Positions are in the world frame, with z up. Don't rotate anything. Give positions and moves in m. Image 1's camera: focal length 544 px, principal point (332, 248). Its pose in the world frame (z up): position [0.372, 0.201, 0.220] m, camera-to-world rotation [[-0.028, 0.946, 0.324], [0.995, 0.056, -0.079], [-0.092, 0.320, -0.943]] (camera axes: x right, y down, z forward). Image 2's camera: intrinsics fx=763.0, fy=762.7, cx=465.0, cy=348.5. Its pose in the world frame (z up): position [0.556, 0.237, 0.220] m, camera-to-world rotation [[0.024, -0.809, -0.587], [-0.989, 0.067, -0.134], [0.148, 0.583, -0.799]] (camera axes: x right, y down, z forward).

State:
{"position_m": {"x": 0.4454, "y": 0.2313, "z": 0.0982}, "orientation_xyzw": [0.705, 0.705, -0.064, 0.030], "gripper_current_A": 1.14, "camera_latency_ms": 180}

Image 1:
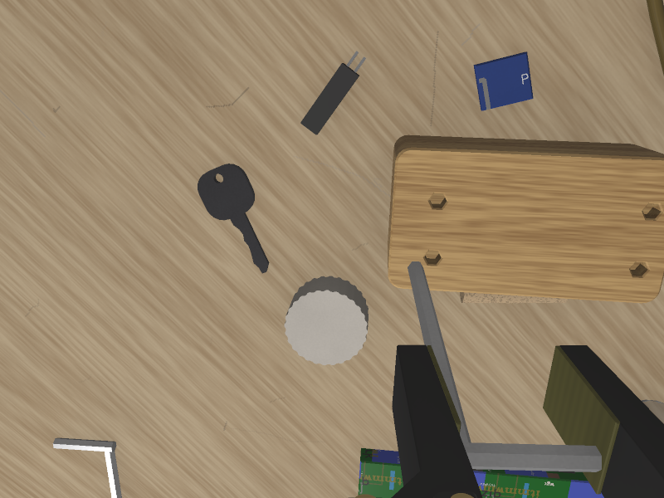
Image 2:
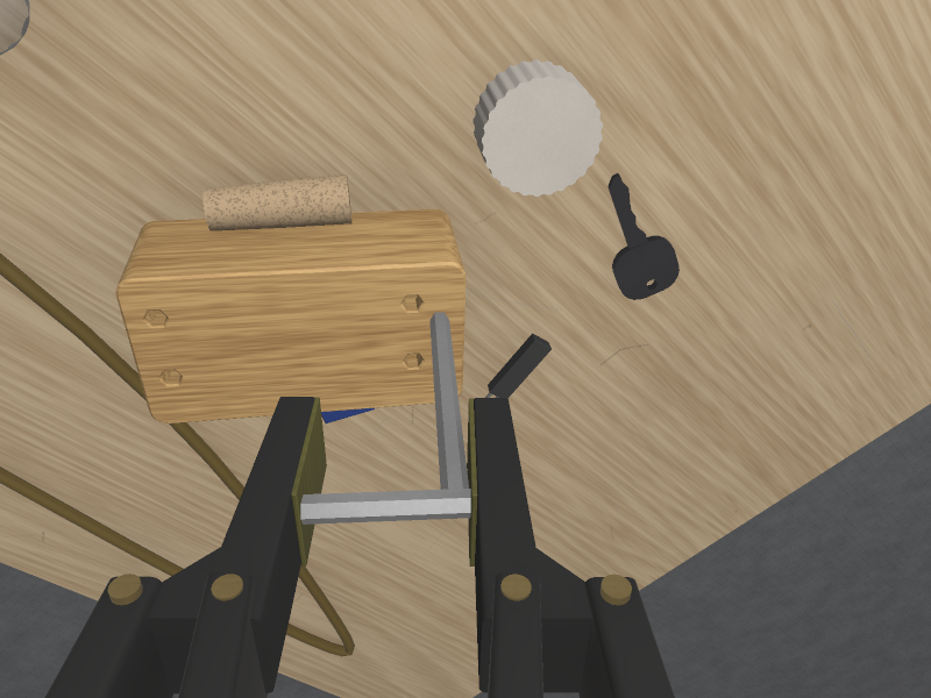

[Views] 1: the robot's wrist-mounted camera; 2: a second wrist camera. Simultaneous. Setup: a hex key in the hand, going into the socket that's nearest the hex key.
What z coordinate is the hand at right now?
0.0982
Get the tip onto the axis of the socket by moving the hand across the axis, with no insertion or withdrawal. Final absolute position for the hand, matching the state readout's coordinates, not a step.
{"x": 0.4450, "y": 0.2380, "z": 0.0982}
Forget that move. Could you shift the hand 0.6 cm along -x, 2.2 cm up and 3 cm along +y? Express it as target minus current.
{"x": -0.0060, "y": 0.0300, "z": 0.0220}
